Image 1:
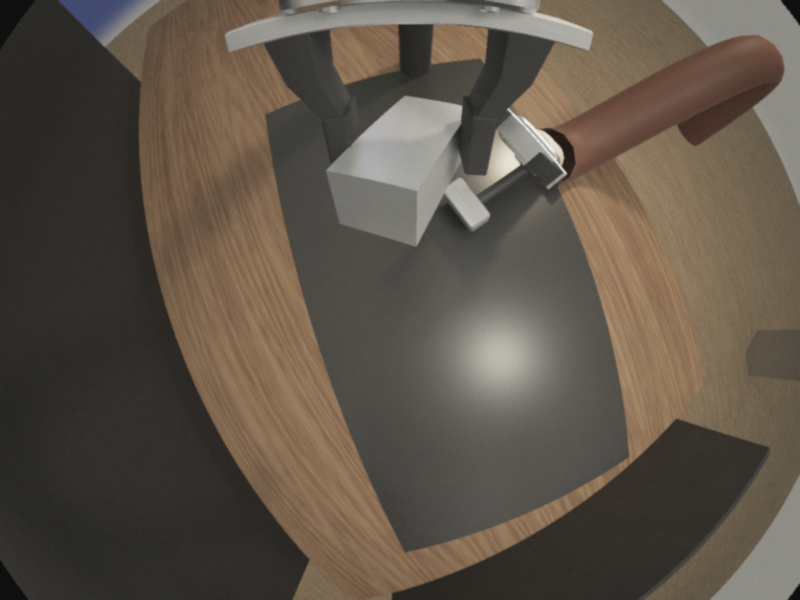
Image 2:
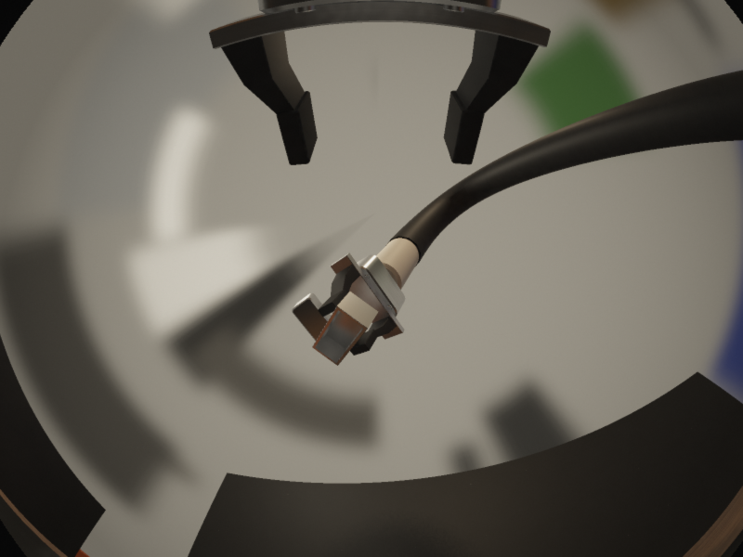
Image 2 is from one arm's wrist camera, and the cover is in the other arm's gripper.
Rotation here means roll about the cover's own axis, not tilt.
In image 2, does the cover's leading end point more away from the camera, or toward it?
Toward

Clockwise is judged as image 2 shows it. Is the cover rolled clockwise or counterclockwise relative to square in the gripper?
Counterclockwise

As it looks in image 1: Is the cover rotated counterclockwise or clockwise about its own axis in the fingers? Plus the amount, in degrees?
Clockwise, 22.5°

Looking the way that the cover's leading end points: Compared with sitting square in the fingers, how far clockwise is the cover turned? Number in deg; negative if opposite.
22.5
